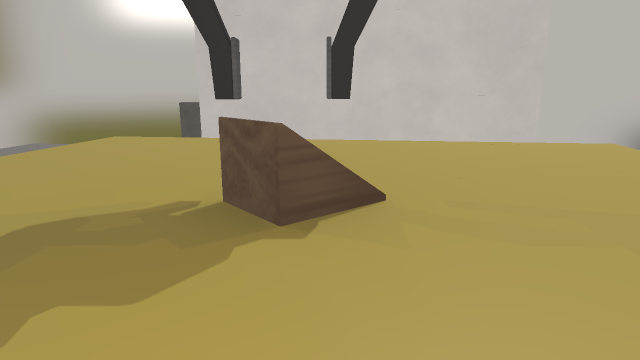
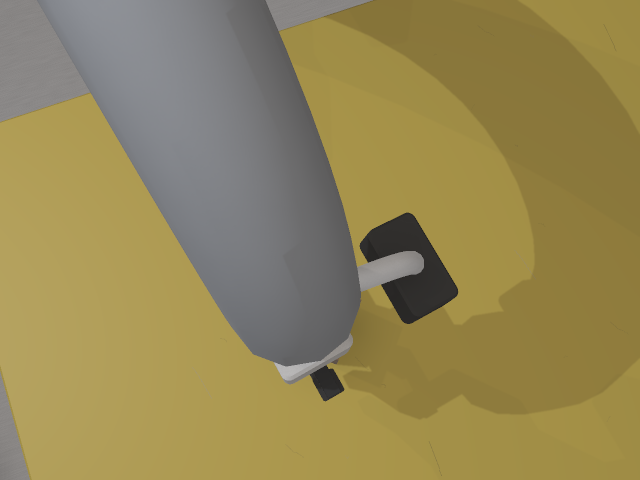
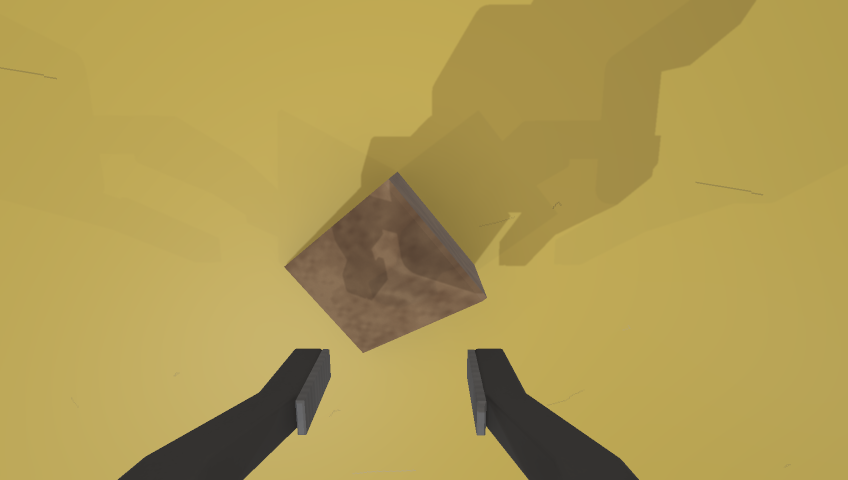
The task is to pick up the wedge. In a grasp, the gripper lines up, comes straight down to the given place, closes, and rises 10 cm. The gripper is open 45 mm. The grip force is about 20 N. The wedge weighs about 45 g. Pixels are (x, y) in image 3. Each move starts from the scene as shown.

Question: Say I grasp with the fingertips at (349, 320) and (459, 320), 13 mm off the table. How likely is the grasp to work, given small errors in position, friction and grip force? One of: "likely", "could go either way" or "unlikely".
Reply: unlikely

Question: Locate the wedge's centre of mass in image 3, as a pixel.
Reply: (393, 260)

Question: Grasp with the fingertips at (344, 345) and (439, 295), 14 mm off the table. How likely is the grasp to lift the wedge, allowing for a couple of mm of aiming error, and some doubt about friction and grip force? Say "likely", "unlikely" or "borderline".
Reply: unlikely
